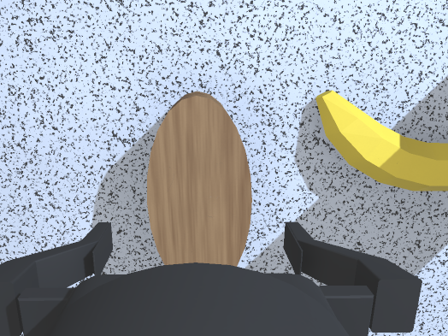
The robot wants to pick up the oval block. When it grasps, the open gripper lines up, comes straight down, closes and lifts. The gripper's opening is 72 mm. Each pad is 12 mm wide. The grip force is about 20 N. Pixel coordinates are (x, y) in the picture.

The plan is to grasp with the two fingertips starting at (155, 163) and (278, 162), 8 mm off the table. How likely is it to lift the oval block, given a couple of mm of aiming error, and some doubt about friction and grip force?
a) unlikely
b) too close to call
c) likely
b
